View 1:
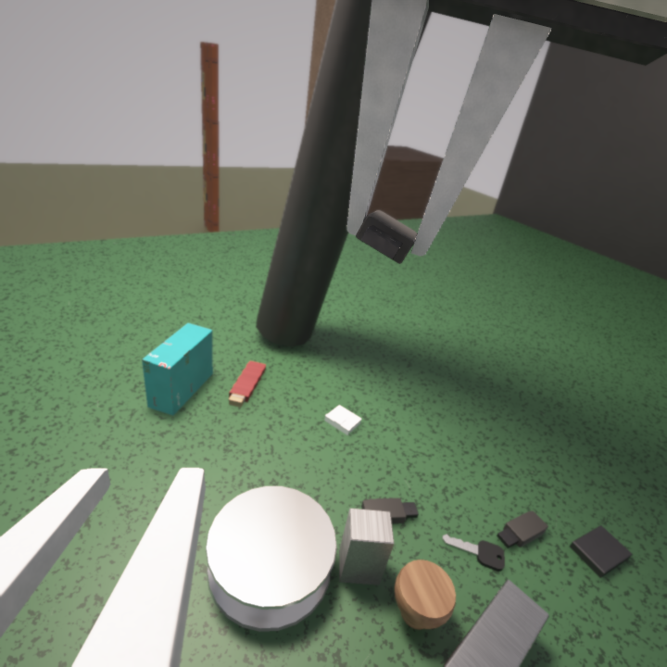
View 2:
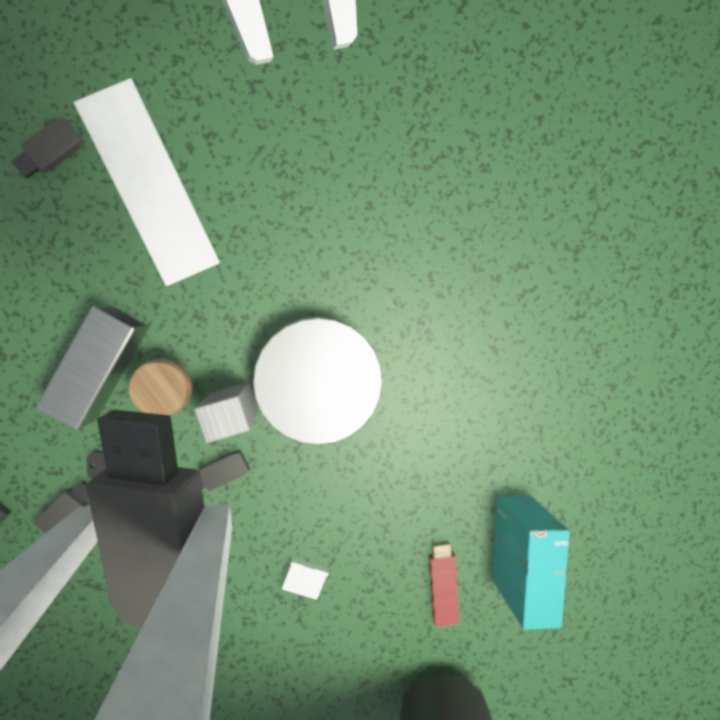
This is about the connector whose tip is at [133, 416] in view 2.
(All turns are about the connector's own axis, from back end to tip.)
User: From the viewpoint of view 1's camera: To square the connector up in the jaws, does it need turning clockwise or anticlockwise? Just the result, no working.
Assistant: Anticlockwise
